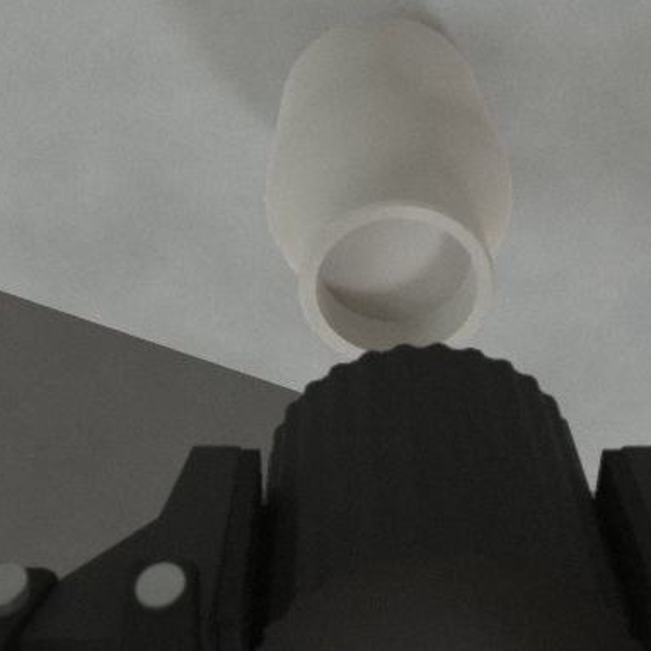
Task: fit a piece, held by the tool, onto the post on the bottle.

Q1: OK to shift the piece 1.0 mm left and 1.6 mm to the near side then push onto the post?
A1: Yes. It's already straight, so go ahead.
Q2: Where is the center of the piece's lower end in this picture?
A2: [420, 465]
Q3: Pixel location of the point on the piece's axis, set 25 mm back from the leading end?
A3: [439, 642]
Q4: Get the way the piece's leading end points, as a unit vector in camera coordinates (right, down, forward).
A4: [0.00, -0.41, 0.91]
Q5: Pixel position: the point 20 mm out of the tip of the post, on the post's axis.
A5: [403, 362]
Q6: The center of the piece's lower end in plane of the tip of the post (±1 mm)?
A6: no
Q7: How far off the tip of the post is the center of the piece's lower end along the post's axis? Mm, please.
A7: 39.6 mm
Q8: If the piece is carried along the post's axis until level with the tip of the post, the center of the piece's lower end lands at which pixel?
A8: [403, 296]
